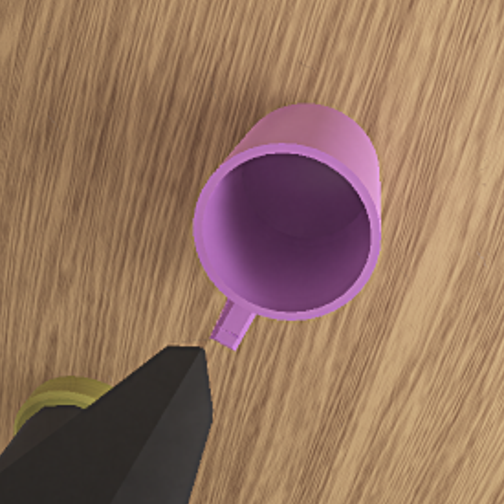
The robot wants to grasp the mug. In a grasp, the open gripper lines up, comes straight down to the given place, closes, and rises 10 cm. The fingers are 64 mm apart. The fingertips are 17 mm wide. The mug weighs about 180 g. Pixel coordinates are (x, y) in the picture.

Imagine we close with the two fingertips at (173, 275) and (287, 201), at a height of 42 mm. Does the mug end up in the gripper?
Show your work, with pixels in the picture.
Way in: clear.
The fingers overlap it by 44 mm from their tips.
Width at the pads: 6 mm
Once gripped, the pads press on it about 10° from head-on.
Weight: about 180 g
Center of mass: (292, 209), 27 mm horizontally from the middle of where it's gripped
The pads can hold that.
Answer: Yes
